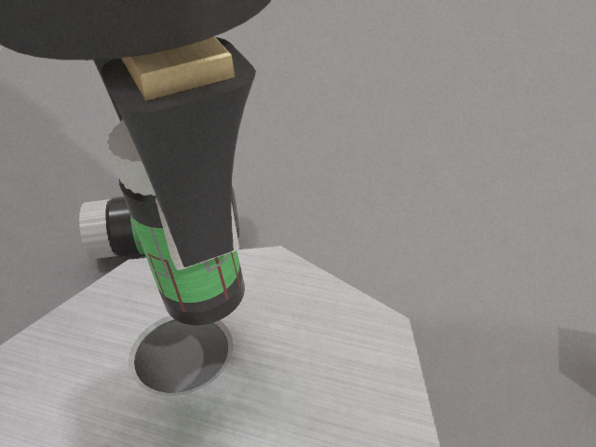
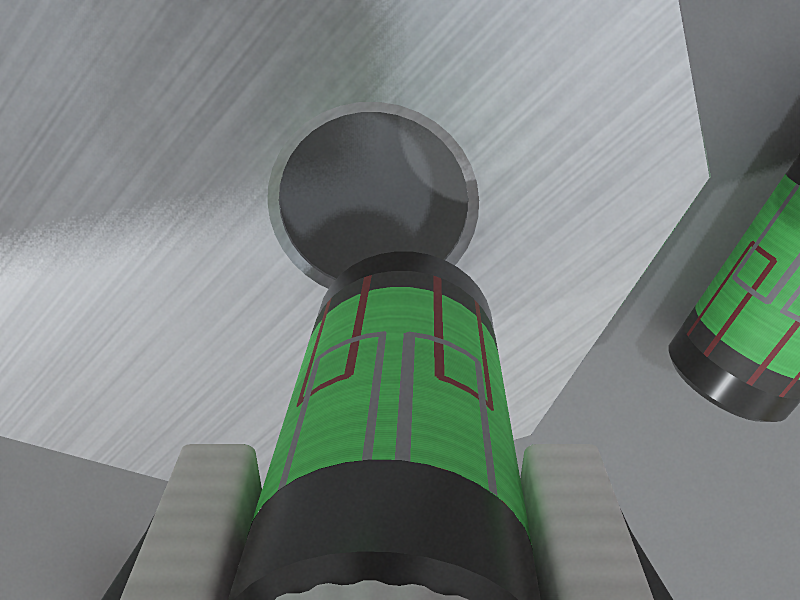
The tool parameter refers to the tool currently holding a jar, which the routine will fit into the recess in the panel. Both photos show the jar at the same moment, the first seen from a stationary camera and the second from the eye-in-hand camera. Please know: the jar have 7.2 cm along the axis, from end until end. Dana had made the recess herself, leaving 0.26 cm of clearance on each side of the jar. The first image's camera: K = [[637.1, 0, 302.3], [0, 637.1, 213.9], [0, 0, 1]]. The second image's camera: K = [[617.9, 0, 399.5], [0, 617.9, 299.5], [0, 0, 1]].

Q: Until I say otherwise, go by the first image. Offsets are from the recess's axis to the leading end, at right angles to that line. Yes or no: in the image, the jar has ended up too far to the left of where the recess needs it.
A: No

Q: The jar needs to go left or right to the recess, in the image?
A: Left

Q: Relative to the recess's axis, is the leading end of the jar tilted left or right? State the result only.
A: right

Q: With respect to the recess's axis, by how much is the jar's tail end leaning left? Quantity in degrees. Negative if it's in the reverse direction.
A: 2

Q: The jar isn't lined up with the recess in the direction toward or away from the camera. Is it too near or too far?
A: Too far

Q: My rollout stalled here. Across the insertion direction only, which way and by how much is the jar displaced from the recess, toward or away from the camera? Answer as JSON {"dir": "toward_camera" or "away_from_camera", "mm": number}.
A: {"dir": "away_from_camera", "mm": 7}
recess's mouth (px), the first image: (181, 351)
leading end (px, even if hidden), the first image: (205, 296)
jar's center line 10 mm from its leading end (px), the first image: (199, 277)
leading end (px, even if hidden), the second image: (405, 324)
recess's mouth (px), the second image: (373, 209)
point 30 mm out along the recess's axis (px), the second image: (363, 294)
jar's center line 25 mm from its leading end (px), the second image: (398, 421)
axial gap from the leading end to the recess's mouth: 16 mm
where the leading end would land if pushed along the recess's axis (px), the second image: (405, 278)
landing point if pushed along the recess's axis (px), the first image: (212, 326)

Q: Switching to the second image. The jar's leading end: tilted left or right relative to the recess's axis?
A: right
